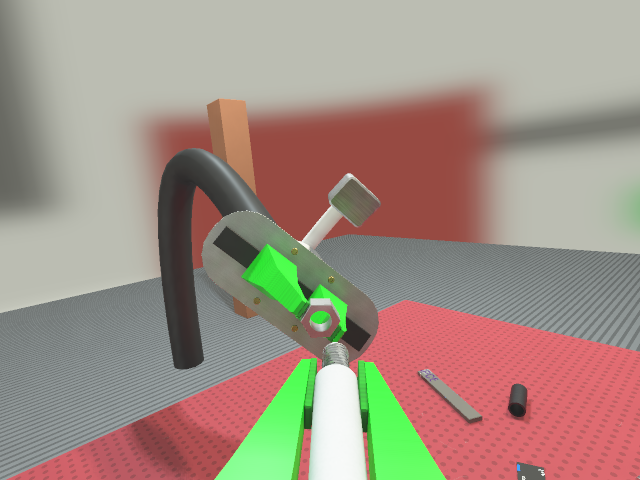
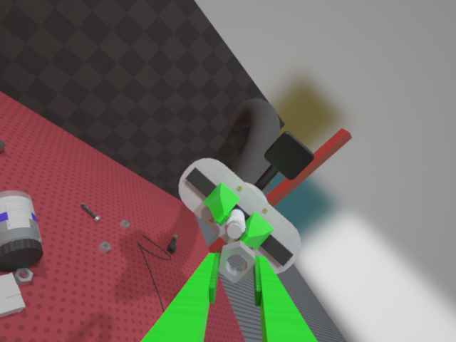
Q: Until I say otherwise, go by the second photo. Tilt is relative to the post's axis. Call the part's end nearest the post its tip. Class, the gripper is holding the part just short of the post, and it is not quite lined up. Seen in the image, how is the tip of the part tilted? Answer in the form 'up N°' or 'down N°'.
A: up 7°
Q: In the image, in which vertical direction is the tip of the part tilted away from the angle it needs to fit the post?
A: Up
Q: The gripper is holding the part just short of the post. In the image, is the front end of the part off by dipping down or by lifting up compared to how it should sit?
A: up
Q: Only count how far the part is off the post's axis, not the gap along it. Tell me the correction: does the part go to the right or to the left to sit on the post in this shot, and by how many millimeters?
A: To the left, 1.9 millimeters
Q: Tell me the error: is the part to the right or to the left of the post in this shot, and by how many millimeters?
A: To the right, 1.9 millimeters
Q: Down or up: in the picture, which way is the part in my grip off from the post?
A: down
